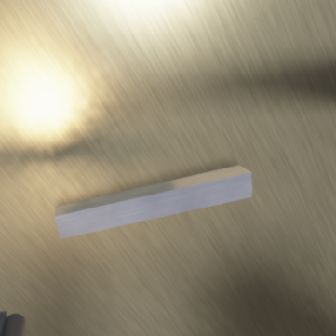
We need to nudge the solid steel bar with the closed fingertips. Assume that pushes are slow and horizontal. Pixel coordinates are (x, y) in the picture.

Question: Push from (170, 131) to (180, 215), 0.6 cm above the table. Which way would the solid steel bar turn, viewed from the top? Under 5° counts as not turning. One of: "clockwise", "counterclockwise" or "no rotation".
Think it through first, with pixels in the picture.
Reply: In the picture, it goes mostly down.
The center of mass is at (149, 202).
The push's line passes right of the center of mass.
Pushing down, right of the center of mass, turns it clockwise.
Answer: clockwise
